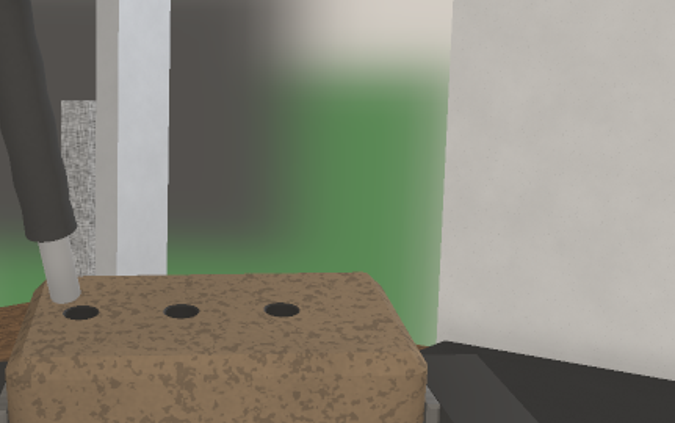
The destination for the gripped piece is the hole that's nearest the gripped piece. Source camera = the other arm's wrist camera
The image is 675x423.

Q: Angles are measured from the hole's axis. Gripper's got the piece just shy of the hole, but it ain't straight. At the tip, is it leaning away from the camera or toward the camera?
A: Away

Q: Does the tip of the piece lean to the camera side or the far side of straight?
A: It leans to the far side, by 7°.

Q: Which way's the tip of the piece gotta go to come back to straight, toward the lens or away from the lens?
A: Toward

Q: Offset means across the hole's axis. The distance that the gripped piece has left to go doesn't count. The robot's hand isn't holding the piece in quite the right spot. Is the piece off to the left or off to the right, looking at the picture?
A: It's off to the left.

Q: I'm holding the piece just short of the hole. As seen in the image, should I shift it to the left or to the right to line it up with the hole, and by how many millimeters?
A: To the right, 2.2 mm

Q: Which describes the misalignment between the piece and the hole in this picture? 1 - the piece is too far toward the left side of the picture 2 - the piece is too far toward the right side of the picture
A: 1

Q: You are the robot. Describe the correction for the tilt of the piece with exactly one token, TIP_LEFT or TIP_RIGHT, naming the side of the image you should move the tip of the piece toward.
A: TIP_LEFT

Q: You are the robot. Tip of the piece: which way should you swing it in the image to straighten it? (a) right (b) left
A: b

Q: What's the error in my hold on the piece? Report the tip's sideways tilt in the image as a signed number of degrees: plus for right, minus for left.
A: 8°

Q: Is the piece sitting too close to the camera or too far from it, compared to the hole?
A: Too close

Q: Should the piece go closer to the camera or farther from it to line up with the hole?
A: Farther

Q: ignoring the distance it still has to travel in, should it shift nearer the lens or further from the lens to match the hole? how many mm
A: further from the lens, 3.5 mm
